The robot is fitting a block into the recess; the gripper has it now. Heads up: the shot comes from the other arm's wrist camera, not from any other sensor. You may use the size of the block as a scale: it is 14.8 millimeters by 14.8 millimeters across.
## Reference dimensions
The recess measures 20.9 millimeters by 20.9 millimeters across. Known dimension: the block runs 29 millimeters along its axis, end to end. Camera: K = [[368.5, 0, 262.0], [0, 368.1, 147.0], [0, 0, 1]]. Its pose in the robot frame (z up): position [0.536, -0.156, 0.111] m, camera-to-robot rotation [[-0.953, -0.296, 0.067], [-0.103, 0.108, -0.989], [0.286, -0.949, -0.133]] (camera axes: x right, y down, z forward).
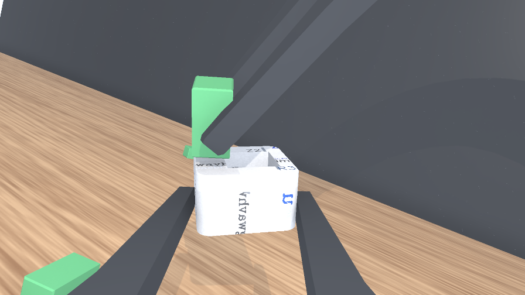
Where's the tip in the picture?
(211, 149)
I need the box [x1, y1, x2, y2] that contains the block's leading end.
[193, 141, 228, 158]
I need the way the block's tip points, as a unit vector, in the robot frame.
[-0.14, -0.36, -0.92]
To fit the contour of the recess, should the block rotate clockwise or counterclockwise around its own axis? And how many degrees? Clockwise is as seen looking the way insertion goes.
counterclockwise, 8°
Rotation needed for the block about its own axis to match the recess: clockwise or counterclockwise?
counterclockwise
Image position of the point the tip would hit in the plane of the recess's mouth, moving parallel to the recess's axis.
(211, 158)
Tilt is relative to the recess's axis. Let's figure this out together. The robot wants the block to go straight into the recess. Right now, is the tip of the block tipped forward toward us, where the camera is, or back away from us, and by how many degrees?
Back away from us, 13 degrees.
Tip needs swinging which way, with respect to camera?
Toward the camera.
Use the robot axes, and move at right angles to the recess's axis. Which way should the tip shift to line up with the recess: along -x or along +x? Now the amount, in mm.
-x, 14.9 mm
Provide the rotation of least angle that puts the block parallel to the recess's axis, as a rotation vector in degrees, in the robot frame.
[12, 4, -4]
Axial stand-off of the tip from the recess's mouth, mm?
3.7 mm
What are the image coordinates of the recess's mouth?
(249, 159)
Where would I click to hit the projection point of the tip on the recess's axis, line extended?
(249, 150)
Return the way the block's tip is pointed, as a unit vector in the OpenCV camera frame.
[-0.09, 0.88, 0.47]
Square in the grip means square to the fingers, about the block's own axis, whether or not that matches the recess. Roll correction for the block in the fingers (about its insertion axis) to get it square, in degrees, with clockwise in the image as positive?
-15°
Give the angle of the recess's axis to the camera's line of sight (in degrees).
73°
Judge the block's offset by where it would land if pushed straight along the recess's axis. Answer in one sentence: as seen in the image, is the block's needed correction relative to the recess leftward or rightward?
Its needed correction is rightward.
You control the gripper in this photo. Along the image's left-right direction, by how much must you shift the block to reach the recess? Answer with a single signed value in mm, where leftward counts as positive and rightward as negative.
-15.6 mm
